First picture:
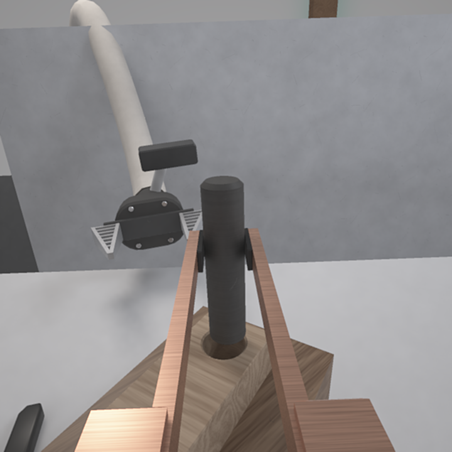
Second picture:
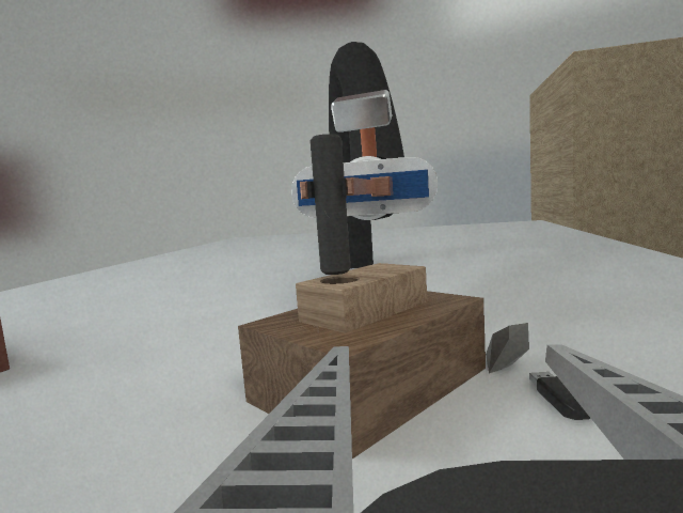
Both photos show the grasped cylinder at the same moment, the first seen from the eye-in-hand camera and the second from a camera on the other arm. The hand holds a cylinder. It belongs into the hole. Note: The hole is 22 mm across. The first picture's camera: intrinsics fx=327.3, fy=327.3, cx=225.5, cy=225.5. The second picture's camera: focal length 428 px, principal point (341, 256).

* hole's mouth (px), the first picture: (224, 342)
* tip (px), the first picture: (227, 334)
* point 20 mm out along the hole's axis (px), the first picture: (222, 309)
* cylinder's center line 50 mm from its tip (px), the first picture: (224, 244)
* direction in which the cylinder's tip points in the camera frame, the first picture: [0.03, 0.93, 0.37]
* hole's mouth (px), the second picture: (339, 279)
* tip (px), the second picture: (335, 272)
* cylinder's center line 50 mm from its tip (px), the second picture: (329, 187)
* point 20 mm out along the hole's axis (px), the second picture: (337, 246)
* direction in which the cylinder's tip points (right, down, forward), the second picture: [0.07, 0.99, 0.14]
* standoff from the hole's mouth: 4 mm
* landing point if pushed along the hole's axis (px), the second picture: (336, 279)
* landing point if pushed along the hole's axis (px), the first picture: (228, 342)
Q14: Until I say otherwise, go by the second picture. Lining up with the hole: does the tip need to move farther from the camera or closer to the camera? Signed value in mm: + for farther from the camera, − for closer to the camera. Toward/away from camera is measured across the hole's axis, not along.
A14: -1
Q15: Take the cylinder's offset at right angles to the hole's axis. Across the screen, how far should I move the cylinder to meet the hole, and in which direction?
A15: 2 mm to the right
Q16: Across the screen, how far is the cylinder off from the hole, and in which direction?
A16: 2 mm to the left
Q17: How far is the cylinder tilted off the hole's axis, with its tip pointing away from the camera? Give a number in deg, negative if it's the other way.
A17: 0
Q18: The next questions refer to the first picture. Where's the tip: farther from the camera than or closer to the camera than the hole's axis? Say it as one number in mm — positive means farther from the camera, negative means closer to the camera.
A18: 0
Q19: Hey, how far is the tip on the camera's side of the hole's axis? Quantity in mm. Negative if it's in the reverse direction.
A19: 0
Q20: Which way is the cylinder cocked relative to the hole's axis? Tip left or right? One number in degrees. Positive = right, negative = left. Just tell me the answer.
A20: 0
